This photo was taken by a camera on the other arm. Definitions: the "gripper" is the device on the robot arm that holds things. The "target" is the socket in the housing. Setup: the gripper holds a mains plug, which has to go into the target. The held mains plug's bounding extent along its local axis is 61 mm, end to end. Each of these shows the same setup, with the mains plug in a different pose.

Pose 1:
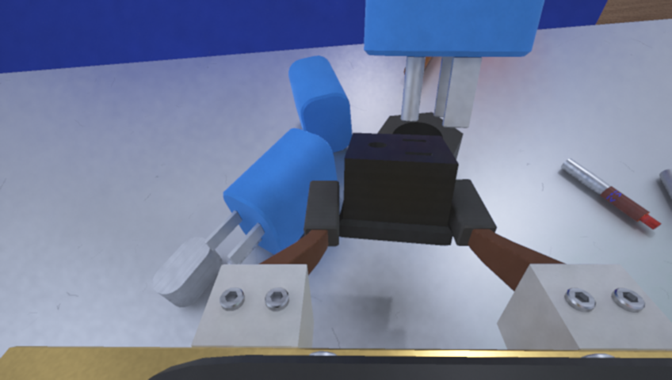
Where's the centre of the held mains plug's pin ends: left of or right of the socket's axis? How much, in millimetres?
Right, 8 mm
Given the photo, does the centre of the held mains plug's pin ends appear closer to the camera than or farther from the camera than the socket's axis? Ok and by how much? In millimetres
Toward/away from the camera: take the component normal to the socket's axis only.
Farther, 3 mm
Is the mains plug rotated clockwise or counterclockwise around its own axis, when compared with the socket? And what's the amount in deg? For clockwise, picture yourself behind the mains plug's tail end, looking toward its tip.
Counterclockwise, 2 degrees
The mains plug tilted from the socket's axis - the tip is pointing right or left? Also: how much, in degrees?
0 degrees
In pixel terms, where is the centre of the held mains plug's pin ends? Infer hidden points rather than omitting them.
(430, 121)

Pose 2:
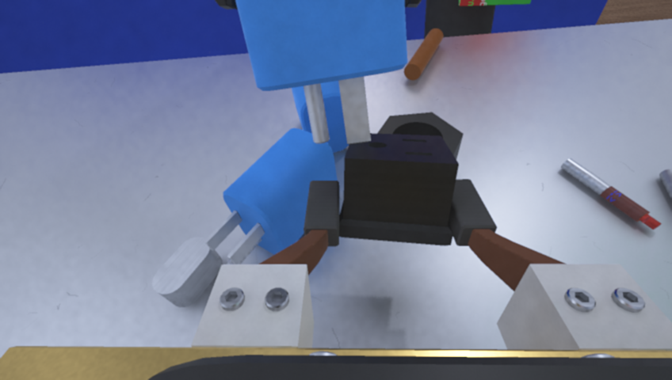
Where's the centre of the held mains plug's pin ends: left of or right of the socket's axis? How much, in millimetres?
Left, 16 mm
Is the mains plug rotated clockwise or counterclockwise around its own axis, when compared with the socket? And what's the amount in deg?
Counterclockwise, 4 degrees
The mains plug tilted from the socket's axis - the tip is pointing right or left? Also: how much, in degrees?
Right, 9 degrees
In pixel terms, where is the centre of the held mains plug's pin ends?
(341, 139)

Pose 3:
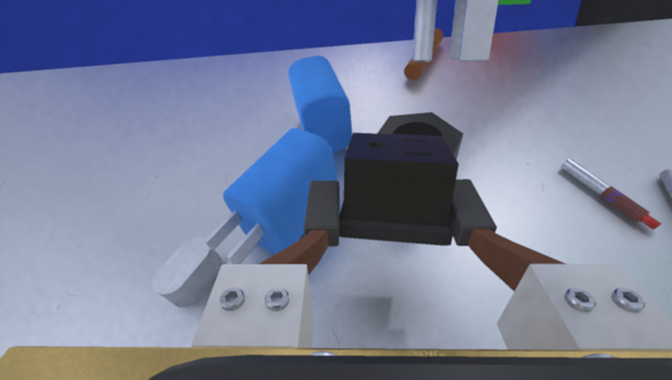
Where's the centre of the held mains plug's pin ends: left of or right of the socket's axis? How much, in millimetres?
Right, 10 mm
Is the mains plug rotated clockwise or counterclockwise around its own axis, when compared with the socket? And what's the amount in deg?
Clockwise, 1 degree
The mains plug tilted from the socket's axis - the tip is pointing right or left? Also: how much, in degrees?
Right, 2 degrees
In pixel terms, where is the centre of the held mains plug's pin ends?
(445, 60)

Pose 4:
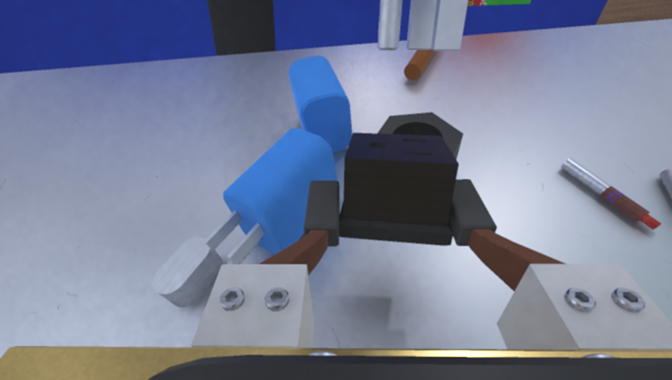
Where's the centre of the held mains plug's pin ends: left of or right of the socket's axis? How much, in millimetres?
Right, 1 mm
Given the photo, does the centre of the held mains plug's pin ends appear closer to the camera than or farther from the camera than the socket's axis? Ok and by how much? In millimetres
Closer, 5 mm
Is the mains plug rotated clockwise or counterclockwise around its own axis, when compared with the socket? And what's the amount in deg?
Counterclockwise, 21 degrees
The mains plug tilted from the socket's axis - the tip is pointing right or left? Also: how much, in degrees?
0 degrees
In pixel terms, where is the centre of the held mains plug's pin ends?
(411, 50)

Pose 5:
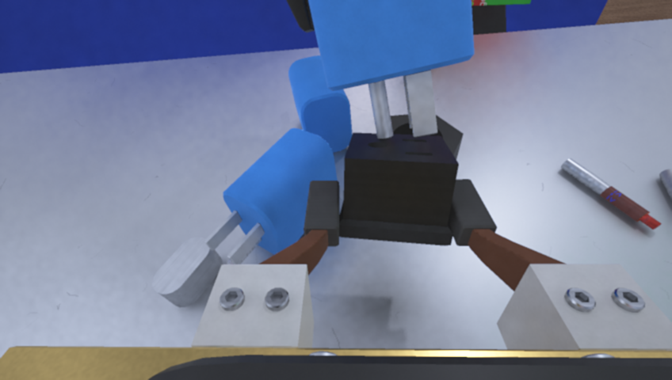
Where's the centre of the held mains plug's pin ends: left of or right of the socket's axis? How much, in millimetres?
Right, 2 mm
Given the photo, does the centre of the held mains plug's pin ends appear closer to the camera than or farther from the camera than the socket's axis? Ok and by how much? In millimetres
Farther, 6 mm
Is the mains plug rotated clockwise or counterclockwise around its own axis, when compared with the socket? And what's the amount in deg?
0 degrees
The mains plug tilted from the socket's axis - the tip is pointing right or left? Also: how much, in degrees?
Right, 14 degrees
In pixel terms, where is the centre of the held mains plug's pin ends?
(405, 134)

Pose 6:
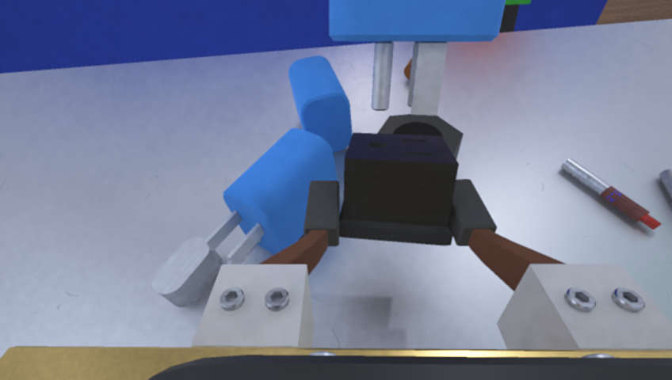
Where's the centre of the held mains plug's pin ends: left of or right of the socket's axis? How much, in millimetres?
0 mm
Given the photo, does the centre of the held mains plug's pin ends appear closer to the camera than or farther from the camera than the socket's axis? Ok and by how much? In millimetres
0 mm
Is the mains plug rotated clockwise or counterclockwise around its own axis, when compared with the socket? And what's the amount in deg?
0 degrees
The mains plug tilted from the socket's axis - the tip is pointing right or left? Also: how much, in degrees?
0 degrees
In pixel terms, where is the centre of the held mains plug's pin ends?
(401, 110)

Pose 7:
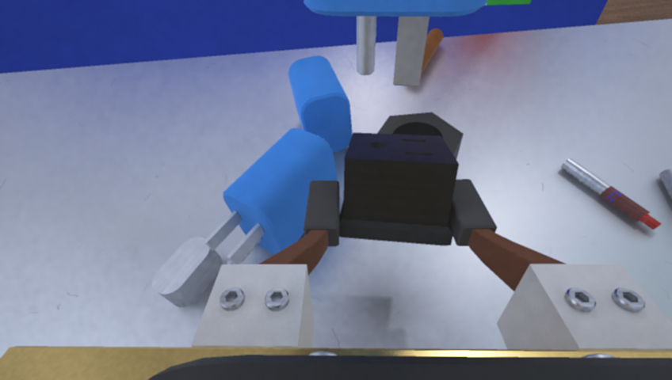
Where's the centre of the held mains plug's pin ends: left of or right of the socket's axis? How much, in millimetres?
Left, 5 mm
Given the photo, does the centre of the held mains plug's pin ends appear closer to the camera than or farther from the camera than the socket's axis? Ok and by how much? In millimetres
Farther, 1 mm
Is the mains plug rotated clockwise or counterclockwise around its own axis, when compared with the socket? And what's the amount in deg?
Clockwise, 4 degrees
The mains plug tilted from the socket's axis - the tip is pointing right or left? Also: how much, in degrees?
0 degrees
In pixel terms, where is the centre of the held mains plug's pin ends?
(387, 73)

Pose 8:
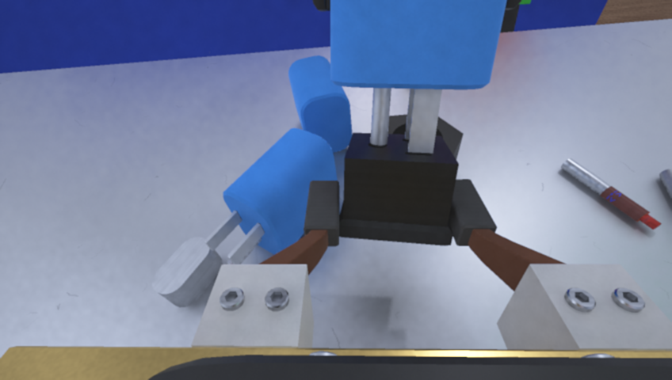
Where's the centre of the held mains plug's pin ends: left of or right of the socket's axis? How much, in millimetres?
0 mm
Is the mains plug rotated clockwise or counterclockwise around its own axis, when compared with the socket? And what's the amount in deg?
0 degrees
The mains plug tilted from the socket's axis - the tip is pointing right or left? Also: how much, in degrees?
0 degrees
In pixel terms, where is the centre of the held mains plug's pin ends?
(399, 145)
